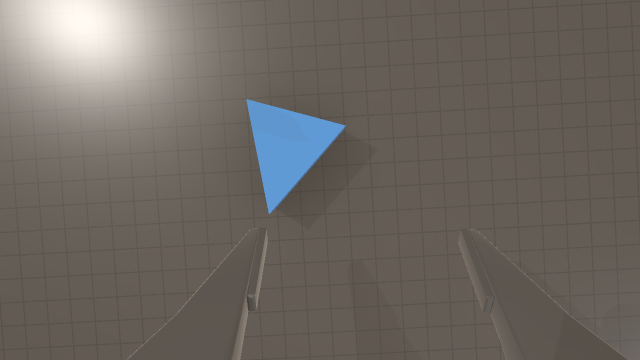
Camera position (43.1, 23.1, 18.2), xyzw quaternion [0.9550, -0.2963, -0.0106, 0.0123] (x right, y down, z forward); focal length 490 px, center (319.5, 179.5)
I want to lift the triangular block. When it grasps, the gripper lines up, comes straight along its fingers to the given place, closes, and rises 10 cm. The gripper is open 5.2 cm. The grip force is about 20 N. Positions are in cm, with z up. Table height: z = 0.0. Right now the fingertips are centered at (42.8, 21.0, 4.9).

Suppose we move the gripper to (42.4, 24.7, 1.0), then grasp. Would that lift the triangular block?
Yes

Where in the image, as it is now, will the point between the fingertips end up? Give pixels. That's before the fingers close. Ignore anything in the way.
(284, 137)
